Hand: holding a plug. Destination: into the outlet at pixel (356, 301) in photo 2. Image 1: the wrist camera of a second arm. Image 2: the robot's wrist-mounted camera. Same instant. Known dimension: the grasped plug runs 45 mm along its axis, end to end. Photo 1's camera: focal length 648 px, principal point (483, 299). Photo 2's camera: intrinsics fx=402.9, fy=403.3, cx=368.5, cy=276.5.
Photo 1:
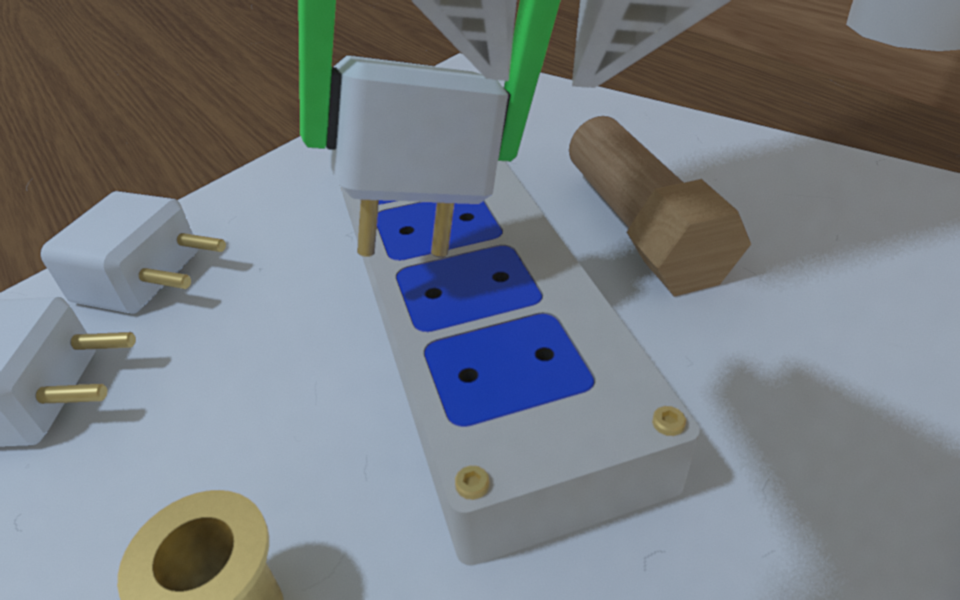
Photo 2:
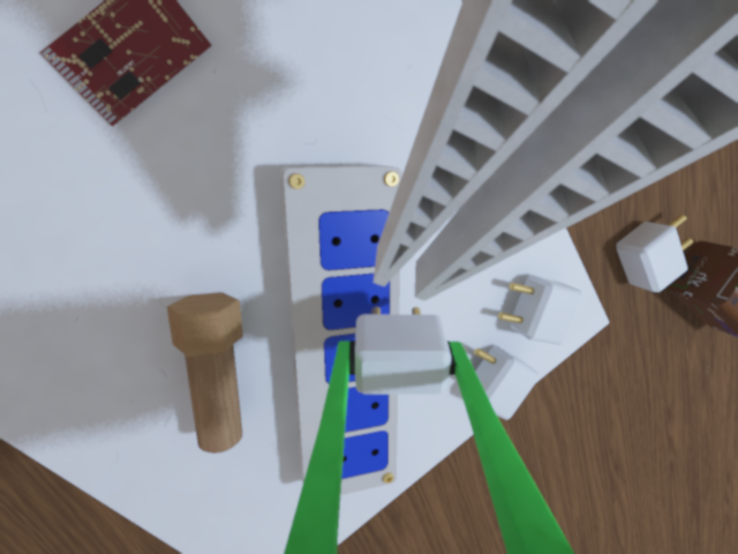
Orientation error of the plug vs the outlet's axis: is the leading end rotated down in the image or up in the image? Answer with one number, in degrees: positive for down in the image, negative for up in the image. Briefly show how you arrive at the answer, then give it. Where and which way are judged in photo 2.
Leading end at (395, 309)
30 mm back along its center line: (400, 352)
If it were straight, that would be at (420, 336)
The difference has a component of 15.8 px down in the image
At about 2.2 px/mm, that's 15.8 / 2.2 = 7.2 mm
Its back end leans asin(7.2 / 30) = 14° that way, so its leading end points up in the image
So: -14
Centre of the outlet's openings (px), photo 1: (467, 285)
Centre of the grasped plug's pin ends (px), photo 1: (403, 254)
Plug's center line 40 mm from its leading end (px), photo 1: (419, 89)
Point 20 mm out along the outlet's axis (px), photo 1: (462, 223)
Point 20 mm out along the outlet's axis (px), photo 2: (367, 316)
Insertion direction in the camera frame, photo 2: [-0.28, -0.28, 0.92]
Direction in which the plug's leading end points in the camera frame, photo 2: [0.00, -0.52, 0.86]
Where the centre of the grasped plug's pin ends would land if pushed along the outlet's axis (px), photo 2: (386, 299)
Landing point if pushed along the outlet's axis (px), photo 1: (409, 296)
